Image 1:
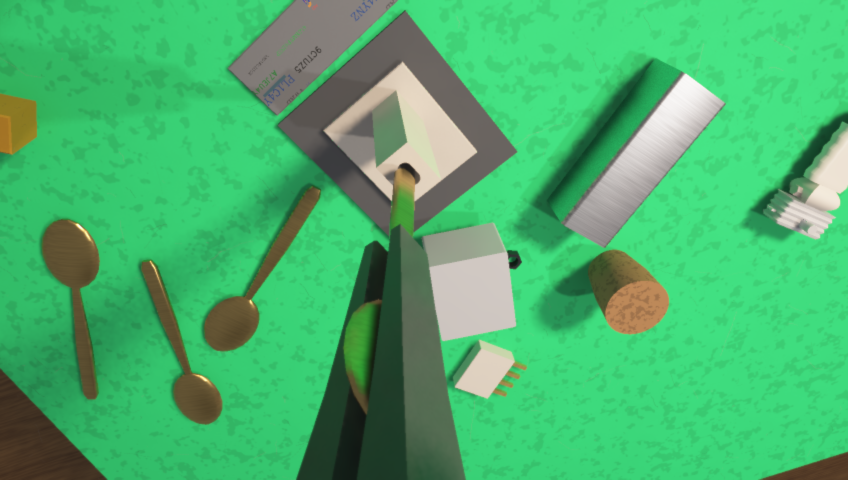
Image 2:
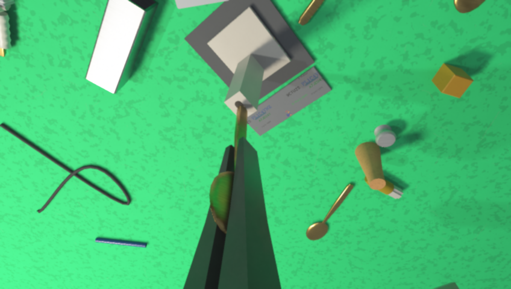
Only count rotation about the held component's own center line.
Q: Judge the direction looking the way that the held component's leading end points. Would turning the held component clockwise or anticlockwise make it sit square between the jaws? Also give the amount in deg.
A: clockwise, 16°

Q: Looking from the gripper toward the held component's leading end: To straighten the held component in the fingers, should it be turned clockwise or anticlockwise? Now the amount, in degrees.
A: clockwise, 16°

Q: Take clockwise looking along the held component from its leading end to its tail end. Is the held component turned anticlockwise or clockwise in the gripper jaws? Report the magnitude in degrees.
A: clockwise, 16°

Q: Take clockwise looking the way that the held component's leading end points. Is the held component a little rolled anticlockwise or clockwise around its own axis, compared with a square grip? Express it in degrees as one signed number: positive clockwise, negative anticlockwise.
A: -16
